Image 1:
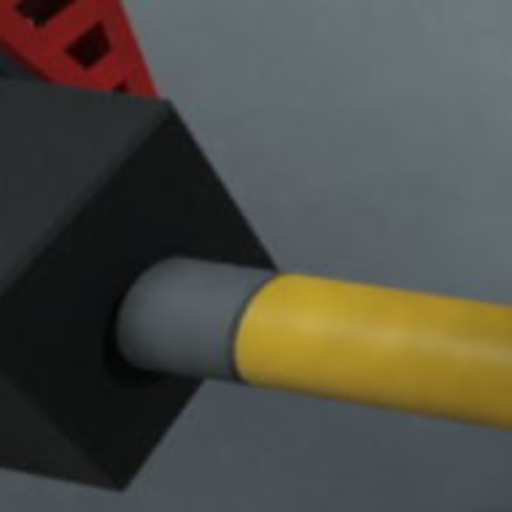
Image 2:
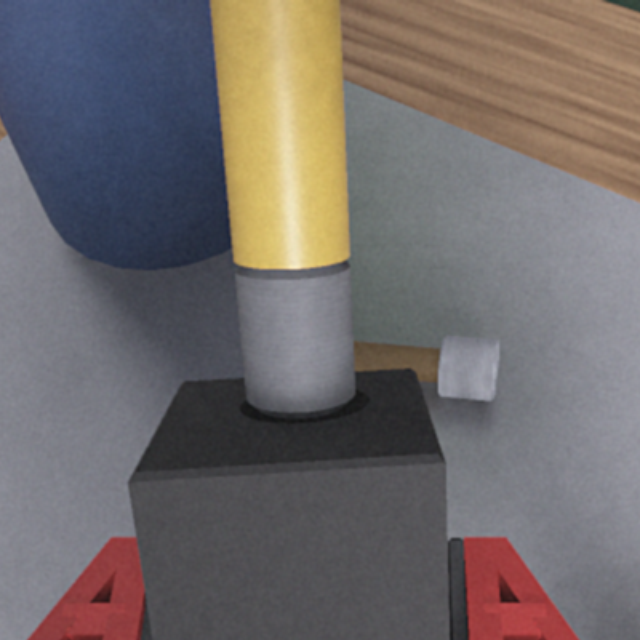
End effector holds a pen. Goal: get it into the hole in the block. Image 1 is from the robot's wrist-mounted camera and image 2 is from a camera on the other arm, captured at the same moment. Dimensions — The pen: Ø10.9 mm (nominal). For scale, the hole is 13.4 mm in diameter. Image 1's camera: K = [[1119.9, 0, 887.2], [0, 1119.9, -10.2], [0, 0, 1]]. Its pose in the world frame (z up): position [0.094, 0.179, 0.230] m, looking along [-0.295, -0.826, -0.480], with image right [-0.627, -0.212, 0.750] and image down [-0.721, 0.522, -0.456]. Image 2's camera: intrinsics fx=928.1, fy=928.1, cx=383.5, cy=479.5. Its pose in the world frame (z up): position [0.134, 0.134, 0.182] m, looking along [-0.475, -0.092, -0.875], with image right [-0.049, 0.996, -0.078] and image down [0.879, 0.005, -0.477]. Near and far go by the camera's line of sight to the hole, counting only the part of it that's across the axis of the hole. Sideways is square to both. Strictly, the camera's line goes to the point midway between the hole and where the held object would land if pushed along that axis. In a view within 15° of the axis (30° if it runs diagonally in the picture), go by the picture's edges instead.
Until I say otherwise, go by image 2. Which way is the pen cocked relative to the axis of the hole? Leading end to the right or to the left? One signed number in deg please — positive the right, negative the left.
-1
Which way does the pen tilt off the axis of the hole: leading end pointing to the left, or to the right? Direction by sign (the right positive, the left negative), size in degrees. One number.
-1
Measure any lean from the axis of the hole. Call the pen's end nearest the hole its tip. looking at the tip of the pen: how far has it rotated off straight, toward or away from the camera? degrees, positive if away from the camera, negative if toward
+3°
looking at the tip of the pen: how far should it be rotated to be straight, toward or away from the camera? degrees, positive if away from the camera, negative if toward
-3°
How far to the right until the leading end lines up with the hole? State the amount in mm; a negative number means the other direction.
0
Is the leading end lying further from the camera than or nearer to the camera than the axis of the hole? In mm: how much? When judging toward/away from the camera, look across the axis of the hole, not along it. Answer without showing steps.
2 mm nearer
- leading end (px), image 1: [156, 310]
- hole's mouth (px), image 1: [158, 322]
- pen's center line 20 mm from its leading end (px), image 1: [325, 338]
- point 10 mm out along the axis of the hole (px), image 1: [243, 336]
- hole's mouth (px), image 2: [304, 402]
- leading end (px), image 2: [301, 402]
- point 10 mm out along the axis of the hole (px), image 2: [296, 306]
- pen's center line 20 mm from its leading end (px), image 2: [288, 197]
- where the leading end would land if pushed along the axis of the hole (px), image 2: [302, 408]
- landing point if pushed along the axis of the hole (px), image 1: [151, 310]
